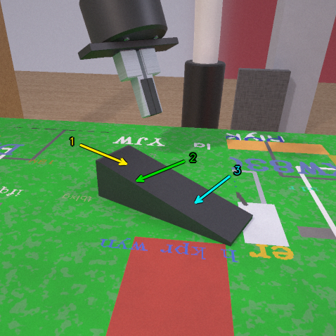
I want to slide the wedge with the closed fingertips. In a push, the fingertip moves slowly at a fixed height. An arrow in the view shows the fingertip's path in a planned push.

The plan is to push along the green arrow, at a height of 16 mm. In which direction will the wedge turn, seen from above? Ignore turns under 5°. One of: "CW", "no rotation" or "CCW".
CCW
